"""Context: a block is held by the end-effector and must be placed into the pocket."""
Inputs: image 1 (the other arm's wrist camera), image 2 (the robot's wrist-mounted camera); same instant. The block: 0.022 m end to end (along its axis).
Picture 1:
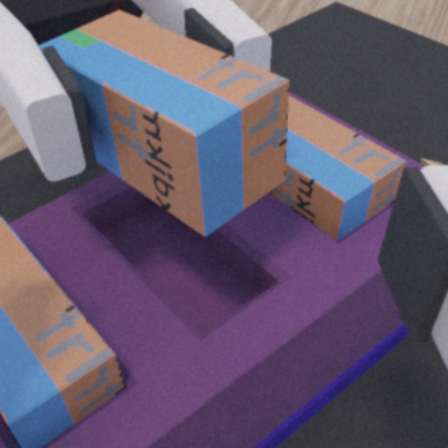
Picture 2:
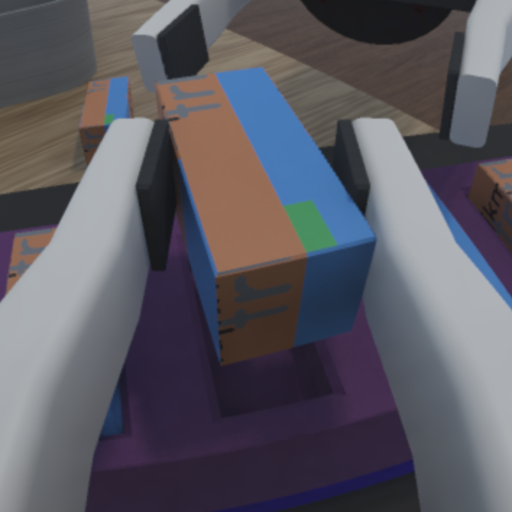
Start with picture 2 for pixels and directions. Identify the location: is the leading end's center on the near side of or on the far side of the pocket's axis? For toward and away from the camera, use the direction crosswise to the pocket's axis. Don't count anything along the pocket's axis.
near side

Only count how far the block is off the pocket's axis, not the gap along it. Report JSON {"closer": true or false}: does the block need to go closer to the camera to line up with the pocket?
{"closer": false}

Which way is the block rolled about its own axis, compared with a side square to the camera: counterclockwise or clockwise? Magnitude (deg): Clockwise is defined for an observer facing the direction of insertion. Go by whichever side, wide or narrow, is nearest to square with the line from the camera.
counterclockwise, 17 deg

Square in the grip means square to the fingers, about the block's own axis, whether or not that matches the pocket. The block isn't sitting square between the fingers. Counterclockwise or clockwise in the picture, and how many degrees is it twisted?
Counterclockwise, 17°

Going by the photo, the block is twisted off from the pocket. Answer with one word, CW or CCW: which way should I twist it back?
CW

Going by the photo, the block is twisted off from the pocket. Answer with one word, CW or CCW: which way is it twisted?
CCW

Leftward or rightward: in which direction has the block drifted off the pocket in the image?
Leftward

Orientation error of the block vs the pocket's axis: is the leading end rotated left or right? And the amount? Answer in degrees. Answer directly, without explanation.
left, 1 deg

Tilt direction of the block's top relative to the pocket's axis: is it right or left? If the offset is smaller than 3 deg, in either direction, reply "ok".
ok

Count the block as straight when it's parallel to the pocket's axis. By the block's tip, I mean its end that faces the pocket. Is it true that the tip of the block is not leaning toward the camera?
Yes

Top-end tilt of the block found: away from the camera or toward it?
The top end is tilted 3° toward the camera.
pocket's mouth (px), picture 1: (173, 239)
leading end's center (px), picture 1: (165, 158)
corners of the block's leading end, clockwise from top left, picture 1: (62, 138), (135, 99), (285, 181), (205, 238)
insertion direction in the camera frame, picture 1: [0.07, 0.68, 0.73]
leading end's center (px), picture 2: (244, 241)
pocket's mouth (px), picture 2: (250, 306)
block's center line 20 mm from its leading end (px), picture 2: (245, 154)
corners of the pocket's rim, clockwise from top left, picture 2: (184, 238), (271, 224), (334, 389), (221, 414)
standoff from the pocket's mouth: 22.2 mm
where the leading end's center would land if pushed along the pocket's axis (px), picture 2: (245, 315)
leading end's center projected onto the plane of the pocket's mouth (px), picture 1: (172, 232)

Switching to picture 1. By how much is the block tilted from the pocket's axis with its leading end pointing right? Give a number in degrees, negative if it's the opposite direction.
2

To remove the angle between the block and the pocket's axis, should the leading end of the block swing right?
no

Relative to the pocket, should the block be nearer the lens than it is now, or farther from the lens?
Nearer

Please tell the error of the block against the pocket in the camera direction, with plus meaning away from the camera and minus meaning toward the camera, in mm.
+2.6 mm

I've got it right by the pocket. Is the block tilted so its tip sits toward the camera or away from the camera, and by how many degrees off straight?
Tip toward the camera, 2°

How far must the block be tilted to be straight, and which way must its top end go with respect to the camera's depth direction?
2 degrees, top end toward the camera
